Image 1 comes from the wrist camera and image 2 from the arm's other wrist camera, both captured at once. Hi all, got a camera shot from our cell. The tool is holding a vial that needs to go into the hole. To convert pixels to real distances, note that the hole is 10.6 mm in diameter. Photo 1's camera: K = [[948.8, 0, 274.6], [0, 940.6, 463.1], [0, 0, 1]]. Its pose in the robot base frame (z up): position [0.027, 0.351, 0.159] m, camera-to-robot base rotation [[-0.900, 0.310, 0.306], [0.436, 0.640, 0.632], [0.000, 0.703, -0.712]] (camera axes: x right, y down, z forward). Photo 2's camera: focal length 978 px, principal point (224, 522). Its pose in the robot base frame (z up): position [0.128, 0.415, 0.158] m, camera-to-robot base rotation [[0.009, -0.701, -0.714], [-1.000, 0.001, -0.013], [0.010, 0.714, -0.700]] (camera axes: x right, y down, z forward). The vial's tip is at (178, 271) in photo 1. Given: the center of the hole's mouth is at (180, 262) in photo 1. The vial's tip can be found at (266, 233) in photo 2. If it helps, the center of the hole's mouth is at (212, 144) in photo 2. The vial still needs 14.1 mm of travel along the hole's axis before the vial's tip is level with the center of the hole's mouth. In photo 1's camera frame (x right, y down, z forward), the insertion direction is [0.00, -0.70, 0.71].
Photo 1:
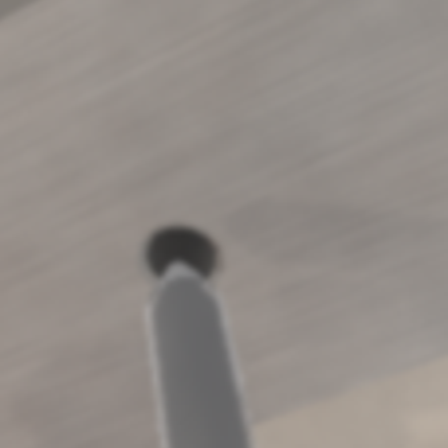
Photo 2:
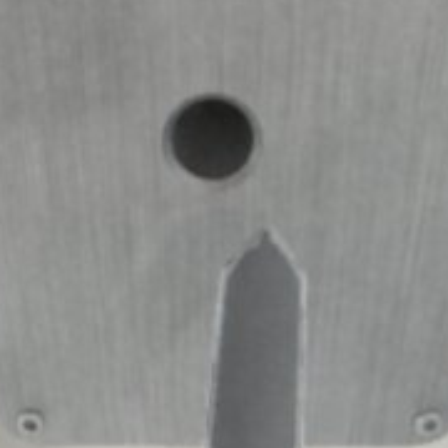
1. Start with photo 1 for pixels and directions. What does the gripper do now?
Tilt the vial's tail end 9.5 degrees to the left, pivoting on its tip. Shift the vial 0.77 cm further from the camera. Then guide it straight in.
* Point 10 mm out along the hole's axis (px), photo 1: (175, 301)
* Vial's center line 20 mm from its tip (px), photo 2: (258, 352)
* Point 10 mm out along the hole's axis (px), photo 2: (212, 181)
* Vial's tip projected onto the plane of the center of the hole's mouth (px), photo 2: (261, 178)
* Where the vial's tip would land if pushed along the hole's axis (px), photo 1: (185, 216)
